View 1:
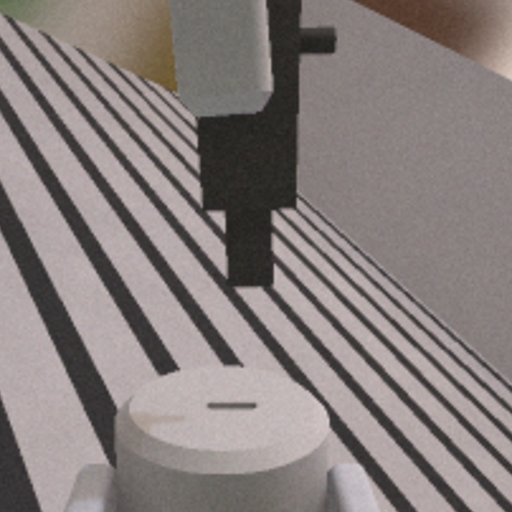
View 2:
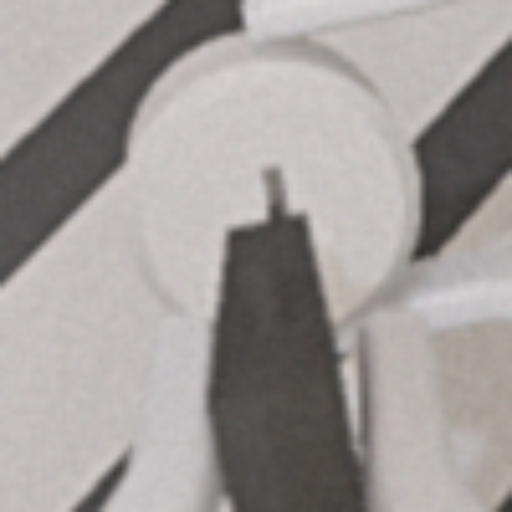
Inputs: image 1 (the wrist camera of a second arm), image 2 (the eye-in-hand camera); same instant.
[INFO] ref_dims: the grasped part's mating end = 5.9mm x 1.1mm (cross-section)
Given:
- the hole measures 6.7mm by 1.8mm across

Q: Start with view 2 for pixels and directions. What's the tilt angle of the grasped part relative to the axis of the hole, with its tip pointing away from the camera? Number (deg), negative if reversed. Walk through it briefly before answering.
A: Tip at [279, 236]
30 mm back along its center line: [289, 418]
If it were straight, that would be at [314, 396]
The difference has a component of 16.0 px away from the camera
At about 14.97 px/mm, that's 16.0 / 14.97 = 1.1 mm
Its tail end leans asin(1.1 / 30) = 2° that way, so its tip points toward the camera
Answer: -2
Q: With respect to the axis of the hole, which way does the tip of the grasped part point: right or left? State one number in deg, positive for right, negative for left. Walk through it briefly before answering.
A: Tip at [279, 236]
30 mm back along its center line: [289, 418]
If it were straight, that would be at [314, 396]
The difference has a component of 28.5 px left
At about 15.98 px/mm, that's 28.5 / 15.98 = 1.8 mm
Its tail end leans asin(1.8 / 30) = 3° that way, so its tip points right
Answer: 3
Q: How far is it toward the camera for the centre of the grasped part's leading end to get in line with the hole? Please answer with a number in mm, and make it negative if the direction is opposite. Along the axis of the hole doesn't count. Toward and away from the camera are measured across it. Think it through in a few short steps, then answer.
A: View 2: tip at [279, 236], hole at [277, 200]
View 1: tip at [250, 286], hole at [231, 405]
Let g be the gap along the axis, d the offset away from view 2's camera, and s the offset to the right in view 2
s ≈ -0.5 mm
In view 2 it looks 2.9 mm out along the axis: 0.31 g + 0.95 d + 0.01 s = 2.9
In view 1 it looks 15.0 mm out along the axis: 0.9 g - 0.01 d - 0.44 s = 15.0
Solving: g = 16.4 mm, d = -2.3 mm
Answer: -2.3
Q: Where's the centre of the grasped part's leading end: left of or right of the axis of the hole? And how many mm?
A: left, 0.5 mm
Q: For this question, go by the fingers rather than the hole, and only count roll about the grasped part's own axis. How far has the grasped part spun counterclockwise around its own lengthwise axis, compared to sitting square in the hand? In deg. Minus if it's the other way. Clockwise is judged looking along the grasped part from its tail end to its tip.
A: 12
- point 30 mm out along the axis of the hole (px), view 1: [232, 182]
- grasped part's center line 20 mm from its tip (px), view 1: [246, 128]
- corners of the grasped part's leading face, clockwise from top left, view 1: [227, 286], [273, 284], [273, 286], [227, 288]
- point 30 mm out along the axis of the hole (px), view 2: [306, 326]
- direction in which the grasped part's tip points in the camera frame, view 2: [-0.04, -0.19, 0.98]
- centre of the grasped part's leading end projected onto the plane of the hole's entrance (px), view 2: [266, 178]
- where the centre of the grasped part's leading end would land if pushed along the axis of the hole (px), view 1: [248, 403]
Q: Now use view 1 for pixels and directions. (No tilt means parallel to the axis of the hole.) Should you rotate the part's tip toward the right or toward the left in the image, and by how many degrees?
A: Toward the left, 2°
